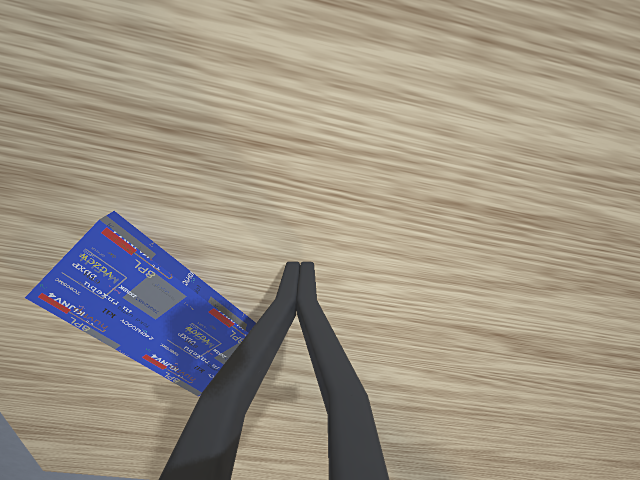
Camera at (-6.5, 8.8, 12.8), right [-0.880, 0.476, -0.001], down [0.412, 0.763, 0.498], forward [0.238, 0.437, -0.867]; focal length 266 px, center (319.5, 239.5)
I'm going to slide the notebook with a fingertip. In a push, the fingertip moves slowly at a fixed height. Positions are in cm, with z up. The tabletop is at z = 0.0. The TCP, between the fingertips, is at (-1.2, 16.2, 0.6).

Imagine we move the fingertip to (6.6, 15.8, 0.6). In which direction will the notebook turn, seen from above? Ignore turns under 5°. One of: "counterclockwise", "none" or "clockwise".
none

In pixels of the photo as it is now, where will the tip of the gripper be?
(189, 313)

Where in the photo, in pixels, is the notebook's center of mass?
(164, 321)

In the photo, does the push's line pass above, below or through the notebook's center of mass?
Through it

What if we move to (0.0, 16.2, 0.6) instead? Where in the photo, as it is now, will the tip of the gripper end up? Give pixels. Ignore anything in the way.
(282, 279)

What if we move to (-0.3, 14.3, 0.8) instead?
(267, 253)

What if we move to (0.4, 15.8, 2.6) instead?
(267, 300)

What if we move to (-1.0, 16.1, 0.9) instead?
(295, 274)

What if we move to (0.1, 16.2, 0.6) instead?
(281, 279)
